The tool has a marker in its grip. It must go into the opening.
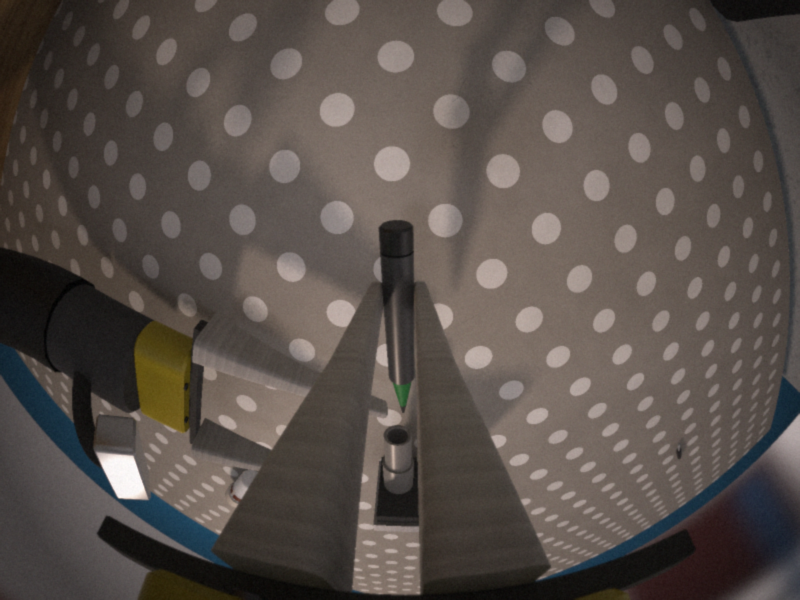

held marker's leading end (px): (403, 412)
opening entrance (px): (397, 435)
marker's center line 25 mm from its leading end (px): (402, 383)
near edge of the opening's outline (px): (397, 443)
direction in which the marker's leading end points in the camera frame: [0.01, 0.85, 0.53]
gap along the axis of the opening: 31.6 mm
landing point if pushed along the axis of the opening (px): (403, 445)
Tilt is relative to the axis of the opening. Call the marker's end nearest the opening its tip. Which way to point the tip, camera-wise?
Toward the camera.
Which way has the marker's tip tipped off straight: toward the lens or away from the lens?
Away from the lens, by 7°.
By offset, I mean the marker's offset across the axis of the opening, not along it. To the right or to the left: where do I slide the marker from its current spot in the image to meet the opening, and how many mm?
To the left, 3.7 mm
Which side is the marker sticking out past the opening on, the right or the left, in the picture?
right
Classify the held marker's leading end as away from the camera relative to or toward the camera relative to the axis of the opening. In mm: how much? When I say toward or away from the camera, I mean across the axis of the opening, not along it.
9.2 mm toward
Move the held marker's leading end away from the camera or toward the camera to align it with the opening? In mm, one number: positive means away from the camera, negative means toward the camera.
9.2
